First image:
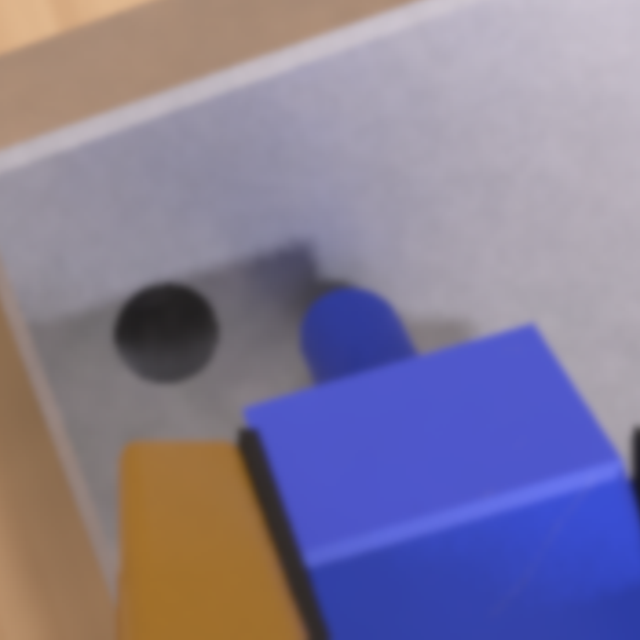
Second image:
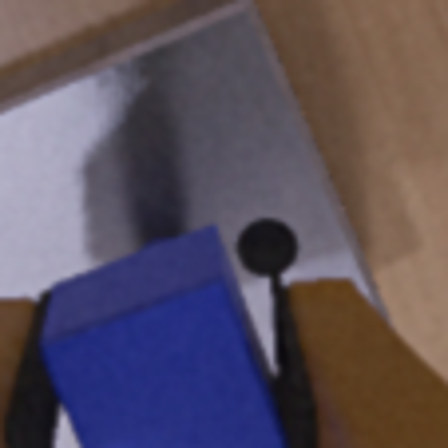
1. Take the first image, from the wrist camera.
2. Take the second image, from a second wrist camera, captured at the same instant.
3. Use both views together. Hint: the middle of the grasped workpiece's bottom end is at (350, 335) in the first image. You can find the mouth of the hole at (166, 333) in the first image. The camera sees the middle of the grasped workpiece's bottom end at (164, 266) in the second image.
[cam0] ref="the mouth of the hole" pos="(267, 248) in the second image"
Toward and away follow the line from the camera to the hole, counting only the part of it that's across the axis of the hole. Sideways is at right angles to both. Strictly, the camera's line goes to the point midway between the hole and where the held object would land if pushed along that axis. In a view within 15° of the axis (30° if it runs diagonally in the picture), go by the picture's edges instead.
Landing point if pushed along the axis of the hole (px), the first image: (342, 321)
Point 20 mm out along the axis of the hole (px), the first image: (213, 465)
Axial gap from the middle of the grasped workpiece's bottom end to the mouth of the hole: 2 mm
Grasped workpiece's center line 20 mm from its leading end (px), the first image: (416, 477)
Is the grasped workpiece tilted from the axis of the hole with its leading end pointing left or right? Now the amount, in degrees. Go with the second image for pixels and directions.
0.8 deg left
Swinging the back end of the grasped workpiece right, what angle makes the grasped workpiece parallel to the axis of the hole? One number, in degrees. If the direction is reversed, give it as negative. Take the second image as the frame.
-0.8
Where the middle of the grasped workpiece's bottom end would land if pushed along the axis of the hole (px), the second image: (164, 260)
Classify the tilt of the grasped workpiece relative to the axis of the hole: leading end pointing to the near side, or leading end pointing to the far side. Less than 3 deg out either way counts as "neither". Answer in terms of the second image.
neither
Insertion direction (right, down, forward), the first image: [-0.01, -0.15, 0.99]
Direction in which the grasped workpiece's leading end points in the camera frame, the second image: [0.02, -0.15, 0.99]
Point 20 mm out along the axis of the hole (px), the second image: (278, 307)
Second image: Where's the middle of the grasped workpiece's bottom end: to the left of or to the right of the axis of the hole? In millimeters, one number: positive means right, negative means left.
-10
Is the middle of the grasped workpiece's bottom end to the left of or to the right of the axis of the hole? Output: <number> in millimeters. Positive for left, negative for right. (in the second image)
10
